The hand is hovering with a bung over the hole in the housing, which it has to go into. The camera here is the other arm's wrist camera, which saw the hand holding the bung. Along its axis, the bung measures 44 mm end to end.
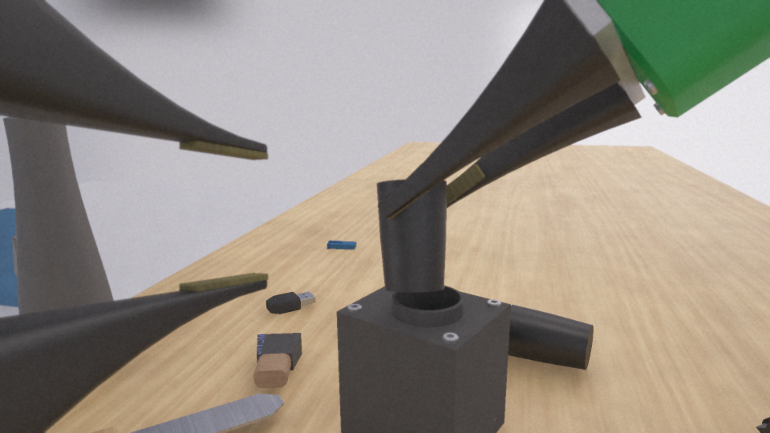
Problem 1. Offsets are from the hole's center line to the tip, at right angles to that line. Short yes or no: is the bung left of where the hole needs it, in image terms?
Yes
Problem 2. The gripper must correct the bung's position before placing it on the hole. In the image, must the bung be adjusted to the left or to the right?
To the right
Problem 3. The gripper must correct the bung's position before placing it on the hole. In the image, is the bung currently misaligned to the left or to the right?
To the left
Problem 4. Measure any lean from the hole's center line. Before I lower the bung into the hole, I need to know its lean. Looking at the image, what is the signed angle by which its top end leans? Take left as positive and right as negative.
2°
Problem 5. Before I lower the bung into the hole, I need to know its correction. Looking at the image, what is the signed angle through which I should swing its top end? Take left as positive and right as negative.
-2°
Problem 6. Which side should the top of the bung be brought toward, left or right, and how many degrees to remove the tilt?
Right, 2°
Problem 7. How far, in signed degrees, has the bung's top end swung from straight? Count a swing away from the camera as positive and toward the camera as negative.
+17°
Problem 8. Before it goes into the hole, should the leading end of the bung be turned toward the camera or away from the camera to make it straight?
away
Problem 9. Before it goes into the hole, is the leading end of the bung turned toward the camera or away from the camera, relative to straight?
toward
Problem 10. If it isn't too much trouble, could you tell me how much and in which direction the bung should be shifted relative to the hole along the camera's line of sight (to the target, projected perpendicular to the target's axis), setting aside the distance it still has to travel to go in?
5 mm away from the camera
